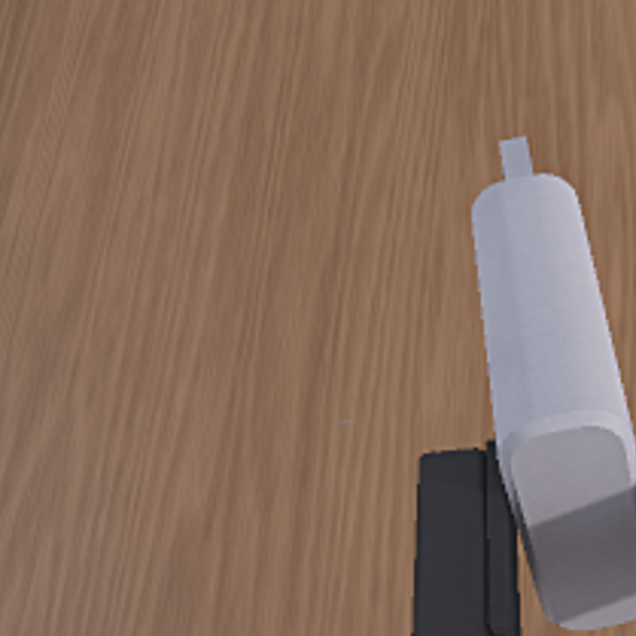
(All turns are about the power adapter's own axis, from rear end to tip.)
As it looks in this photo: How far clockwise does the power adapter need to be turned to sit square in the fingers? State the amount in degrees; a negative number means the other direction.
5
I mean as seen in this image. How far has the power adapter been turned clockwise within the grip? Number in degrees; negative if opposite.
-5
